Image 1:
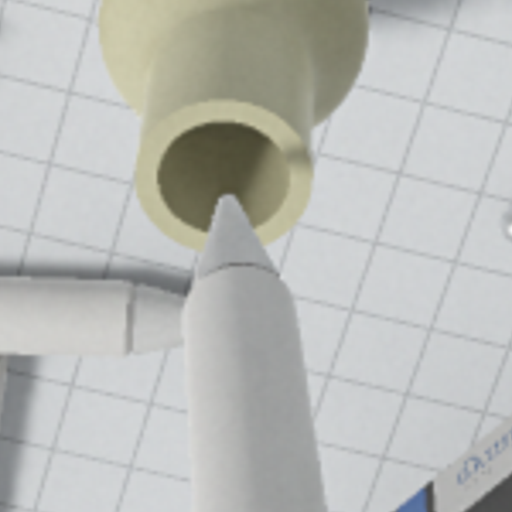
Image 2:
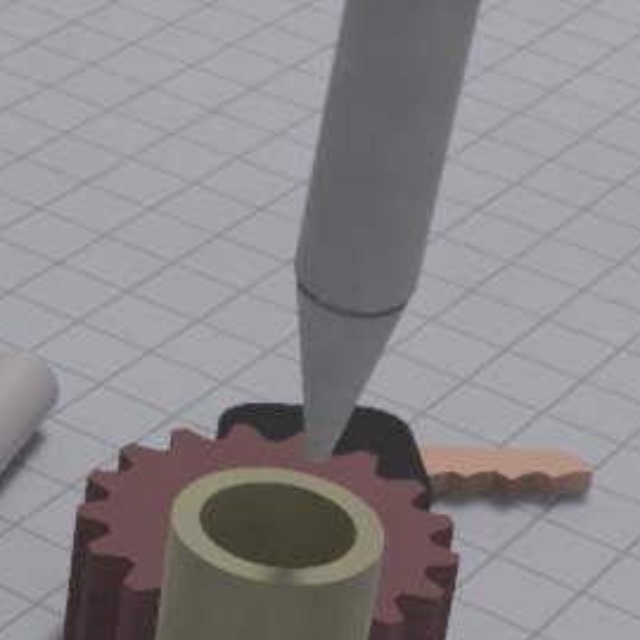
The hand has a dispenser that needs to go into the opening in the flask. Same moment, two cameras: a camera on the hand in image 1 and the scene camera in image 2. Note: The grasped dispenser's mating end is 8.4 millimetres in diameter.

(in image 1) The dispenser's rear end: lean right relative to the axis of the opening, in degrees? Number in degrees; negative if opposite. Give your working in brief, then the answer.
Tip at [227, 203]
30 mm back along its center line: [250, 422]
If it were straight, that would be at [212, 445]
The difference has a component of 36.8 px right
At about 13.77 px/mm, that's 36.8 / 13.77 = 2.7 mm
Its rear end leans asin(2.7 / 30) = 5° that way, so its tip points left
Final answer: +5
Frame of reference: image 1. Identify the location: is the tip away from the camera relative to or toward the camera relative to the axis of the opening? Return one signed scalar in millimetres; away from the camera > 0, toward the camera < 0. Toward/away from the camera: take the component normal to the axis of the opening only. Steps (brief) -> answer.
Image 1: tip at [227, 203], opening at [223, 178]
Image 2: tip at [317, 456], opening at [278, 524]
Let g be the gap along the axis, d the offset away from image 1's camera, and s the offset to the right in image 1
s ≈ 0.5 mm
In image 1 it looks 2.1 mm out along the axis: 0.56 g + 0.83 d = 2.1
In image 2 it looks 5.5 mm out along the axis: 0.85 g + 0.14 d - 0.51 s = 5.5
Solving: g = 7.1 mm, d = -2.3 mm
Final answer: -2.3
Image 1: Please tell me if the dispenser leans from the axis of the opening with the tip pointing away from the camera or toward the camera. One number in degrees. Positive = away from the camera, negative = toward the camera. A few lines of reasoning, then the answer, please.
Tip at [227, 203]
30 mm back along its center line: [250, 422]
If it were straight, that would be at [212, 445]
The difference has a component of 23.0 px toward the camera
At about 11.26 px/mm, that's 23.0 / 11.26 = 2.0 mm
Its rear end leans asin(2.0 / 30) = 4° that way, so its tip points away from the camera
Final answer: +4
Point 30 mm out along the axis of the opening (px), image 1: [208, 403]
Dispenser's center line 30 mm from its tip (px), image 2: [388, 117]
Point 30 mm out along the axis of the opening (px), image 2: [329, 175]
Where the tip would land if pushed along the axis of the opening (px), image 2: [305, 536]
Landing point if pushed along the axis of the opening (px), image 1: [230, 156]
